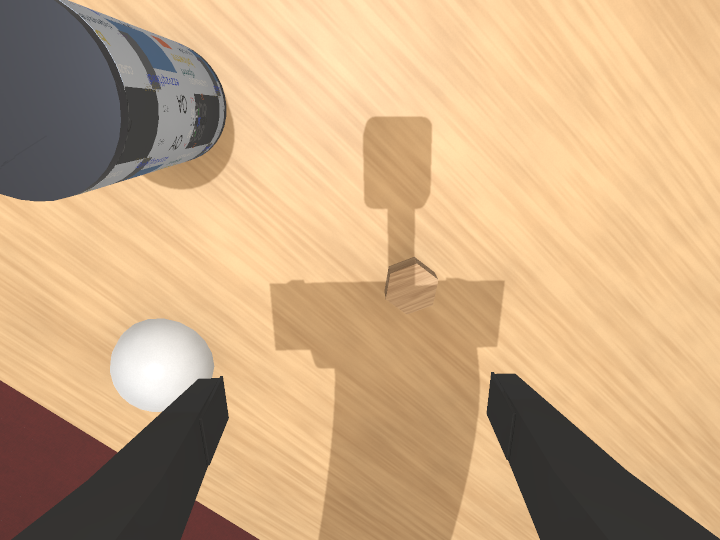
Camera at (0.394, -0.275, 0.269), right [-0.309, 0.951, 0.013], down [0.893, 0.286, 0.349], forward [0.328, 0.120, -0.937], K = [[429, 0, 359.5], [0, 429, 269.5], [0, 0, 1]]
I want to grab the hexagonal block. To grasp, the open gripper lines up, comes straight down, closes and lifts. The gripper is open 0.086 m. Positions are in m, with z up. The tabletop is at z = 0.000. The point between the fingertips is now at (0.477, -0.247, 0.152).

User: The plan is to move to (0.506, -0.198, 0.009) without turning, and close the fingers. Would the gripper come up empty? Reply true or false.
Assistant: true

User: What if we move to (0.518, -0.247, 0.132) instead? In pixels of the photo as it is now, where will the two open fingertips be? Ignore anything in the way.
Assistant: (218, 448) and (432, 445)

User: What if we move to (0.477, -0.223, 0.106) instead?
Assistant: (310, 344) and (508, 341)

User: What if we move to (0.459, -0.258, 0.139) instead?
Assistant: (216, 324) and (469, 320)

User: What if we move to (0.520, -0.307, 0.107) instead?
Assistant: (99, 377) and (294, 374)

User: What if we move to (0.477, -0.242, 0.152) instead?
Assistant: (240, 400) and (501, 396)

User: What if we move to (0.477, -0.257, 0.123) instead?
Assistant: (220, 344) and (442, 340)

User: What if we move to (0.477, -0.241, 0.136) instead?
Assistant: (253, 373) and (489, 369)
